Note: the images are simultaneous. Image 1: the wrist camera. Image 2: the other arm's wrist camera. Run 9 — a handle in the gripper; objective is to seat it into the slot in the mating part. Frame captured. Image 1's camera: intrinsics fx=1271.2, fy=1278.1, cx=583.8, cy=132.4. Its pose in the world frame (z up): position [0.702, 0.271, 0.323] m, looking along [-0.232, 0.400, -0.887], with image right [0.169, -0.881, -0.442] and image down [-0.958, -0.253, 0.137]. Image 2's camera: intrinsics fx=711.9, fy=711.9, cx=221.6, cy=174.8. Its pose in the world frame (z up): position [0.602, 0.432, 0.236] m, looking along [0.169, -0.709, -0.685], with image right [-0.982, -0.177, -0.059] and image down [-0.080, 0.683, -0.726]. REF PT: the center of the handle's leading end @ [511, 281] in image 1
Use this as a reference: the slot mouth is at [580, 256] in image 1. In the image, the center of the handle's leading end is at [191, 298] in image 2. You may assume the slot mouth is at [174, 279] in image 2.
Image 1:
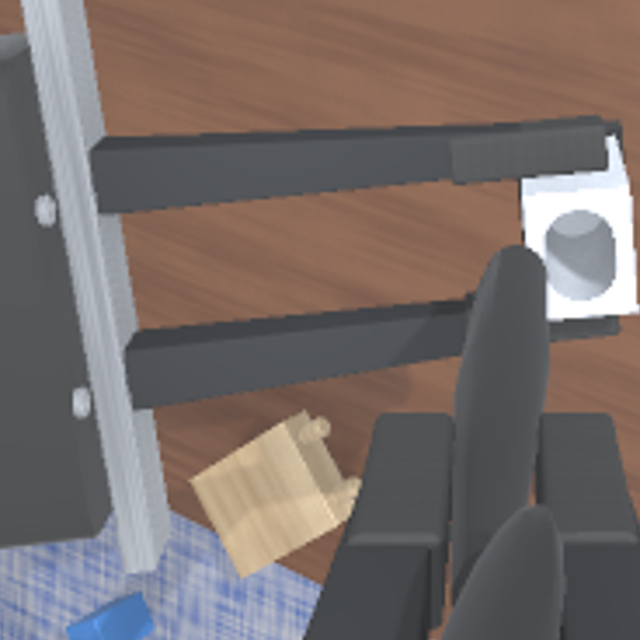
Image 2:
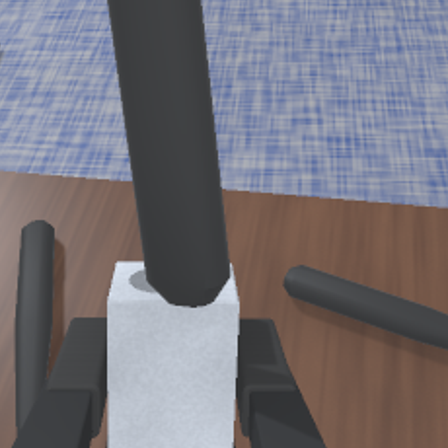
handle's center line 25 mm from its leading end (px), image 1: [508, 319]
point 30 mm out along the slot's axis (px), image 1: [589, 324]
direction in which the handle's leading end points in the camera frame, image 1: [-0.04, -0.11, 0.99]
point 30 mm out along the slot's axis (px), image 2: [177, 119]
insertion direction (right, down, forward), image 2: [-0.04, 0.97, 0.25]
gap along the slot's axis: 1.8 mm
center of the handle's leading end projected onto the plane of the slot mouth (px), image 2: [191, 308]
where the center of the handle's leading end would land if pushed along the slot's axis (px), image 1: [511, 278]

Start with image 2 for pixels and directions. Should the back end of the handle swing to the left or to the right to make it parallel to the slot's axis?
right

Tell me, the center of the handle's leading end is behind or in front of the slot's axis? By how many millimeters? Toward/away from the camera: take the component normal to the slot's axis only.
12.0 mm in front

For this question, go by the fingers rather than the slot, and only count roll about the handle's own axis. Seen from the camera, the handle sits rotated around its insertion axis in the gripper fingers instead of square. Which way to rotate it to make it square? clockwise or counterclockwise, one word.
counterclockwise

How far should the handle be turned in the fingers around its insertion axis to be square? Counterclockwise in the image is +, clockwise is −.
23°

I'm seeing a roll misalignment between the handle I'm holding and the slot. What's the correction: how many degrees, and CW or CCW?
29° CCW

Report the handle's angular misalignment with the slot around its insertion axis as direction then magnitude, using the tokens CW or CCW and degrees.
CW 29

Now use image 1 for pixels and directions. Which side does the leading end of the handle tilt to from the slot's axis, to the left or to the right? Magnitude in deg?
0°
